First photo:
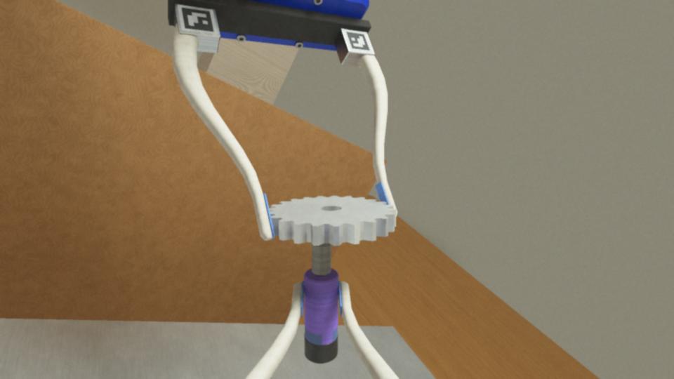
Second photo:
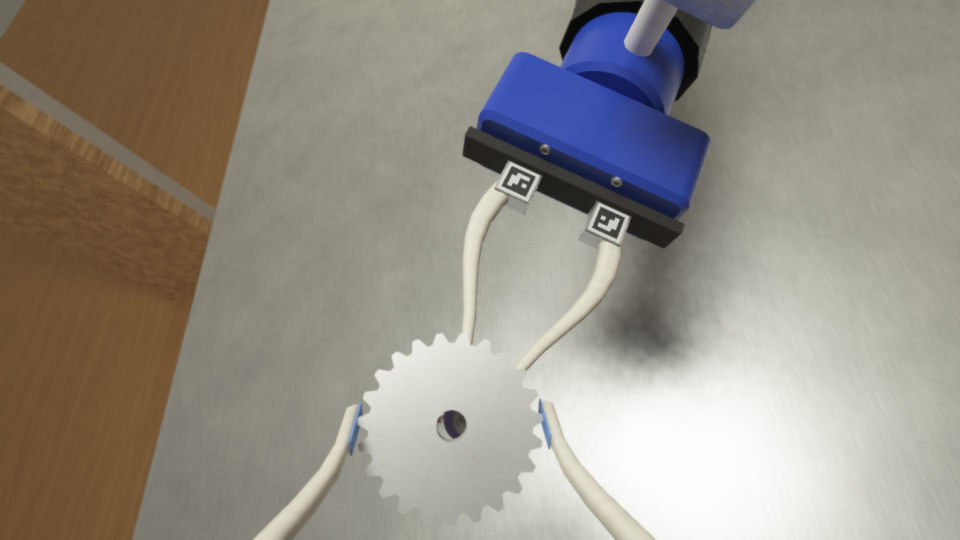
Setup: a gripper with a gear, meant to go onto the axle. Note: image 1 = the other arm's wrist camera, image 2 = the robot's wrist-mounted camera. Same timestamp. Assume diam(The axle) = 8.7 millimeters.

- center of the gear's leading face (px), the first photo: (331, 224)
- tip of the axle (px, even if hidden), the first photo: (321, 240)
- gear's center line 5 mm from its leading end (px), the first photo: (331, 213)
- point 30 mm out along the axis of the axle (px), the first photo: (321, 173)
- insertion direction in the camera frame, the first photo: [-0.02, 0.97, 0.23]
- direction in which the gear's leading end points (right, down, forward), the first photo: [0.01, 0.98, 0.19]
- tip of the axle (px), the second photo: (466, 422)
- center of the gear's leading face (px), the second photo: (451, 423)
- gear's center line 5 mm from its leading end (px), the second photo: (451, 425)
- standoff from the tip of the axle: 0.67 cm
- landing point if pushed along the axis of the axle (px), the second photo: (451, 422)
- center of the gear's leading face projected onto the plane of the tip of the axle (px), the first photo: (331, 238)

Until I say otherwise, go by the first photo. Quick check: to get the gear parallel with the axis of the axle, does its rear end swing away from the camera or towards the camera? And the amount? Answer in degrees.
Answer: 2° towards

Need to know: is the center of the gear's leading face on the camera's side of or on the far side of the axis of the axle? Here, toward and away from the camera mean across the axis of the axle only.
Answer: far side

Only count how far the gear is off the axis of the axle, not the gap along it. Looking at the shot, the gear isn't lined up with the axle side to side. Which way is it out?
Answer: Right

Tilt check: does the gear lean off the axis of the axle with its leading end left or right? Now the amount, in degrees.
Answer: 1° right
